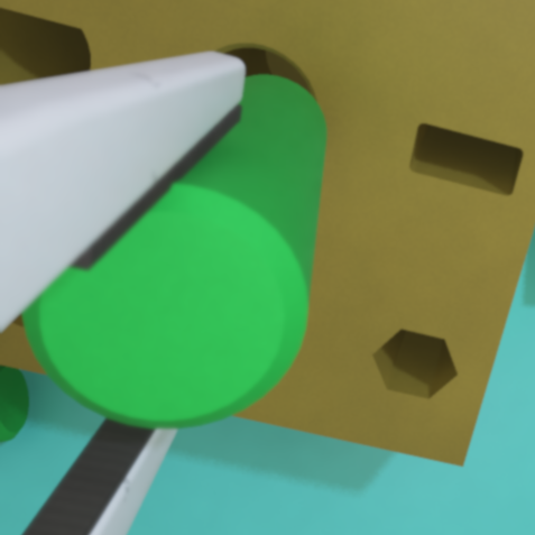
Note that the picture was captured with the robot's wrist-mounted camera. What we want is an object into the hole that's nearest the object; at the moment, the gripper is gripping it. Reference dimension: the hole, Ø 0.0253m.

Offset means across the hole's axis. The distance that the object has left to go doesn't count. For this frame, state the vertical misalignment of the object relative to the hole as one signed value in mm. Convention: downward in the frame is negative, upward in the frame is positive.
-2 mm
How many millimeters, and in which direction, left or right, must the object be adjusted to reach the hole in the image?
7 mm, left
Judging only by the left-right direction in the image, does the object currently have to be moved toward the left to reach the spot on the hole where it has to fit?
Yes
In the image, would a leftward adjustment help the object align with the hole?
Yes
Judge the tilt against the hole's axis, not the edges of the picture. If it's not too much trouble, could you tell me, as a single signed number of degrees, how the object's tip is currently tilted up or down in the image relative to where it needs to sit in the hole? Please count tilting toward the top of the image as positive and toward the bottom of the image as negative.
-8.9°
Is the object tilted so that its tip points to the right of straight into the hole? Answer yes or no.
no
